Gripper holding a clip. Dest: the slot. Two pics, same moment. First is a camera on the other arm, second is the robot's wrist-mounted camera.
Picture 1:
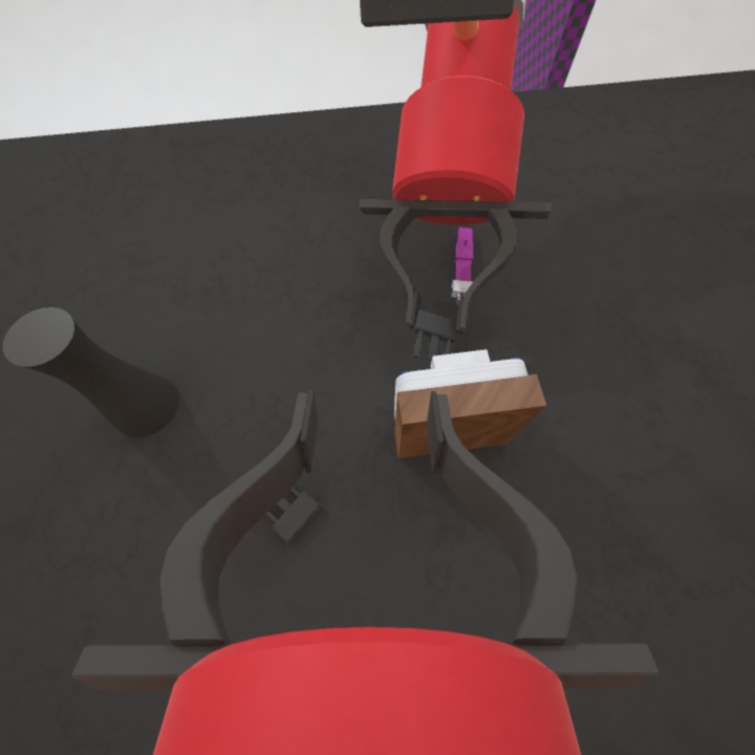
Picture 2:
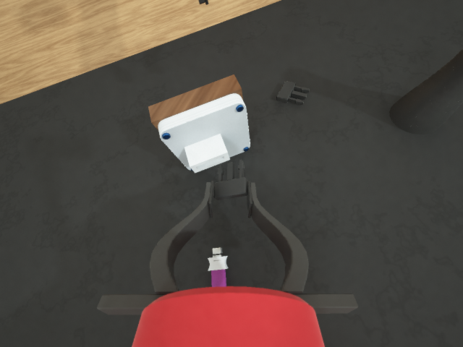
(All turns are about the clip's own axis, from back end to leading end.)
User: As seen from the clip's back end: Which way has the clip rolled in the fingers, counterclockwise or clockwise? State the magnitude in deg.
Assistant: counterclockwise, 25 deg
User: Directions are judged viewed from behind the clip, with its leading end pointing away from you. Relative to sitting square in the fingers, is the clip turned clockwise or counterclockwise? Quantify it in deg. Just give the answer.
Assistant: counterclockwise, 25 deg
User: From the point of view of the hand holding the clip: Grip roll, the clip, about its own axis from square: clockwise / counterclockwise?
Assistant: counterclockwise
